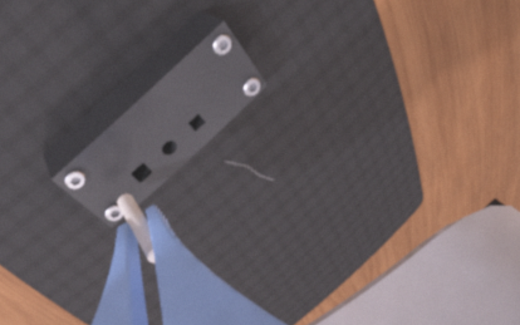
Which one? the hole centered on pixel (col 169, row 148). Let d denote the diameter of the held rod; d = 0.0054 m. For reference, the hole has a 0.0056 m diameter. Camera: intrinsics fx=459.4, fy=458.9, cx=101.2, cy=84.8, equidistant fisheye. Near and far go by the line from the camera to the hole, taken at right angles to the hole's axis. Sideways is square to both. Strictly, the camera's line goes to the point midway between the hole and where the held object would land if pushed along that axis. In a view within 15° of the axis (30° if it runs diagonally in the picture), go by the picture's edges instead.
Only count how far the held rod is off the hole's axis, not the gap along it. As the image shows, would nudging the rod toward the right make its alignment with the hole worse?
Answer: No
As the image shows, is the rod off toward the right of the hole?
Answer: No
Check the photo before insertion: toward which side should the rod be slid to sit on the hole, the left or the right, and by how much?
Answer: The right, 22.5 mm
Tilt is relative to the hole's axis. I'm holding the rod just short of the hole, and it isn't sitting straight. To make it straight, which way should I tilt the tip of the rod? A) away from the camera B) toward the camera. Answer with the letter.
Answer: B
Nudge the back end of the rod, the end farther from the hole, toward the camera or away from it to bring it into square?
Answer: Away from it
